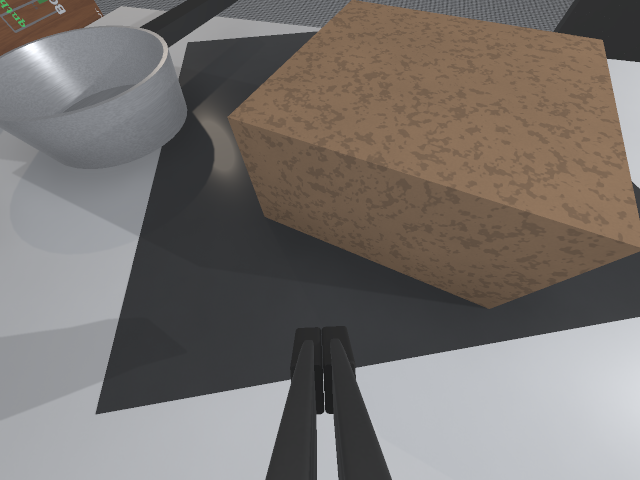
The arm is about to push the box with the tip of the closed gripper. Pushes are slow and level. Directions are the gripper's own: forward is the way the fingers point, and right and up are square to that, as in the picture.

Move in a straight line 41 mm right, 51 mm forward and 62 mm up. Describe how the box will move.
It slides along with almost no turn.
